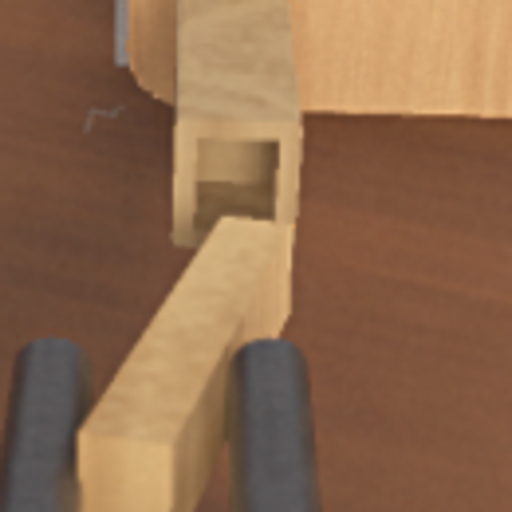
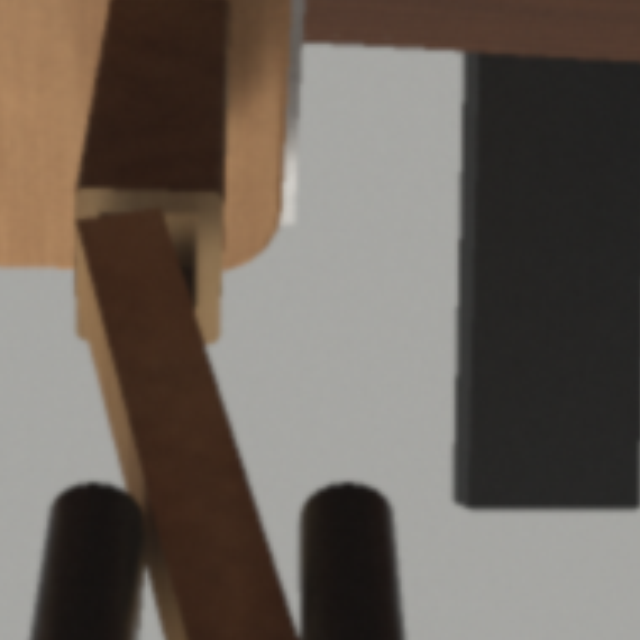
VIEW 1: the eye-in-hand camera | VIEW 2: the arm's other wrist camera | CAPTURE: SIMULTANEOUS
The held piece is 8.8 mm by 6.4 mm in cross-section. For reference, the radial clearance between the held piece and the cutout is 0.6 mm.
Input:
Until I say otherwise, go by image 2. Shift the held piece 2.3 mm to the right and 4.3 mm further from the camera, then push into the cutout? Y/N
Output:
No. Swing the held piece's rear end 15.5° to the left and 10.2° nearer to the camera, pivoting on its tip. Then make that move, and slide it straight in.
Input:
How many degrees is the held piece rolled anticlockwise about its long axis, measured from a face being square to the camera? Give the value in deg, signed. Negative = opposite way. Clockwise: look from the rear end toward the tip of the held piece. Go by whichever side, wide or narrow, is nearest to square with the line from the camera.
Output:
-10.5
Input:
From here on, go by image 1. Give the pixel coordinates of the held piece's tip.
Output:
[255, 265]
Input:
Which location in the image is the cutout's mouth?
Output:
[236, 185]
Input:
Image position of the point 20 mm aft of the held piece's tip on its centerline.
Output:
[202, 358]
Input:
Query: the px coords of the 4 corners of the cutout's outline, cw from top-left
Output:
[196, 138], [280, 140], [274, 232], [193, 229]
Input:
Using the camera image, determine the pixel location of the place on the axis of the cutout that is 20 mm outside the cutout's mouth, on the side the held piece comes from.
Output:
[241, 314]
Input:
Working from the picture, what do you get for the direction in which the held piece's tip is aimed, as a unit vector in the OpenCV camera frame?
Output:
[0.24, -0.27, 0.93]
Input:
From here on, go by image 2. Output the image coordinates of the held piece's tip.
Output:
[119, 257]
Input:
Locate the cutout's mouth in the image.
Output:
[148, 268]
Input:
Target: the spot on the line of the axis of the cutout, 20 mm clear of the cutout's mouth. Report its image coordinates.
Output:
[133, 415]
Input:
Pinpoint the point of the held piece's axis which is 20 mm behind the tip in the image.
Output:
[175, 454]
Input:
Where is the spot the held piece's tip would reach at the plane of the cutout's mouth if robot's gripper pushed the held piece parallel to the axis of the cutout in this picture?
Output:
[124, 217]
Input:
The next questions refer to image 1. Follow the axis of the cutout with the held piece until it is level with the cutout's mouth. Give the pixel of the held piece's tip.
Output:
[253, 227]
